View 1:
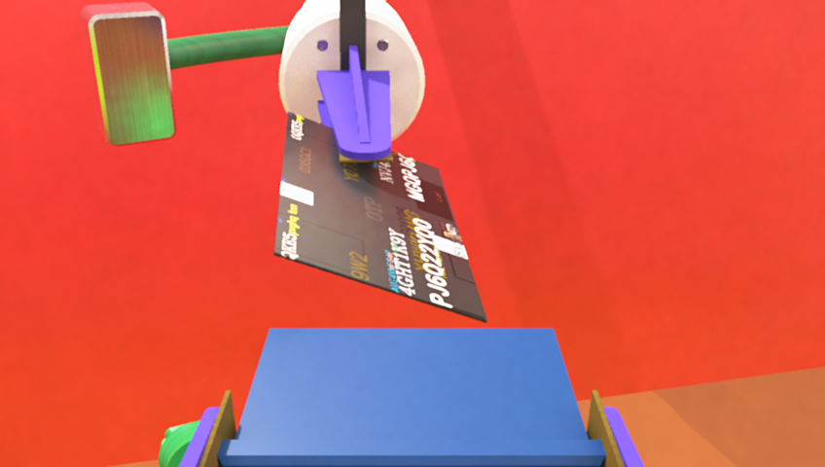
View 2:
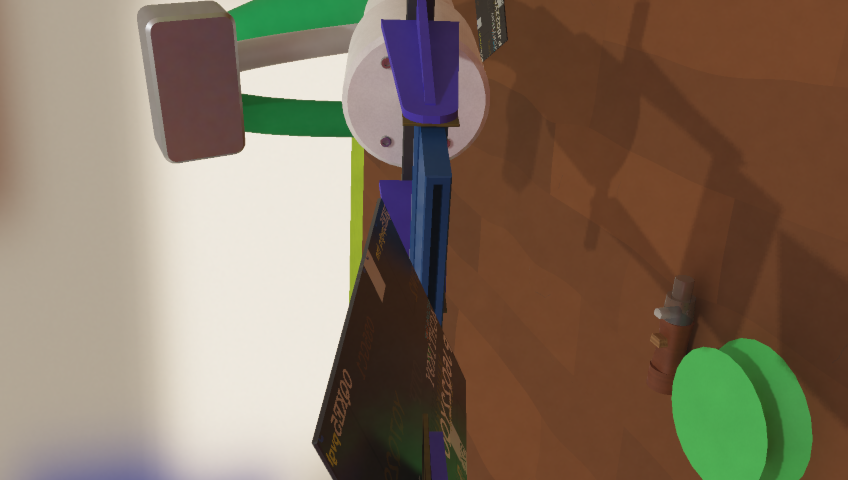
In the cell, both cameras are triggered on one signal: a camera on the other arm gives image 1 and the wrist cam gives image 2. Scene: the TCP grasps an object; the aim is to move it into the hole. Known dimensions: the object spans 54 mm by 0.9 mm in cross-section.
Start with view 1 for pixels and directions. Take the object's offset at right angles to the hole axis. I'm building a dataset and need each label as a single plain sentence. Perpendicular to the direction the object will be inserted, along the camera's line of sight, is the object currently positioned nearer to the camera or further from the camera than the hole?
It is positioned nearer to the camera.

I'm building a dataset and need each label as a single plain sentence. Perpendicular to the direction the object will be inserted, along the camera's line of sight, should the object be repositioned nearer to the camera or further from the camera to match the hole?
It should be repositioned further from the camera.

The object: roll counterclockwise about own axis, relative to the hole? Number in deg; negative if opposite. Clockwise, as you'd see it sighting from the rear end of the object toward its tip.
25

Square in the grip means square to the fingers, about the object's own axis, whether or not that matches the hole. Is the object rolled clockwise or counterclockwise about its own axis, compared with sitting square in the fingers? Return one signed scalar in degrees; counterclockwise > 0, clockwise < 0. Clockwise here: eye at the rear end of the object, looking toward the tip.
23

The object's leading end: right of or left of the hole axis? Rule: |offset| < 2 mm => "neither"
left

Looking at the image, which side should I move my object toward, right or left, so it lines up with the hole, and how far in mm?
Right, 6 mm

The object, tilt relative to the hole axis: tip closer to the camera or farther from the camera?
farther

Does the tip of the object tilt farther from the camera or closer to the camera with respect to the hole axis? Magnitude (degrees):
5° farther

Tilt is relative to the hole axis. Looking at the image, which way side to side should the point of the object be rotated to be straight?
Left

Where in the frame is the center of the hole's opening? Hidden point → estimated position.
[411, 340]

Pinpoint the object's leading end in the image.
[385, 289]

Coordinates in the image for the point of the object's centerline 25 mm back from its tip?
[377, 235]

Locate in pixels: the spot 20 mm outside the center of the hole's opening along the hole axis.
[411, 293]

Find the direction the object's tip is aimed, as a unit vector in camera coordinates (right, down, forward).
[0.11, 0.50, -0.86]

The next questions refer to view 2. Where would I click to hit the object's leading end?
[424, 293]

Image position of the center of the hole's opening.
[433, 277]

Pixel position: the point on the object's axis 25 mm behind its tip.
[419, 350]

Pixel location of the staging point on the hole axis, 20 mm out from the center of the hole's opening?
[437, 323]

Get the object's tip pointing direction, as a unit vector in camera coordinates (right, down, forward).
[0.05, -0.41, 0.91]

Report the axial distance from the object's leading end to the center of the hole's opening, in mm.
16

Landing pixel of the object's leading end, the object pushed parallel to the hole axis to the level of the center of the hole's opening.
[421, 258]

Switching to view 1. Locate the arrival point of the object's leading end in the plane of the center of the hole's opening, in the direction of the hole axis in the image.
[383, 327]
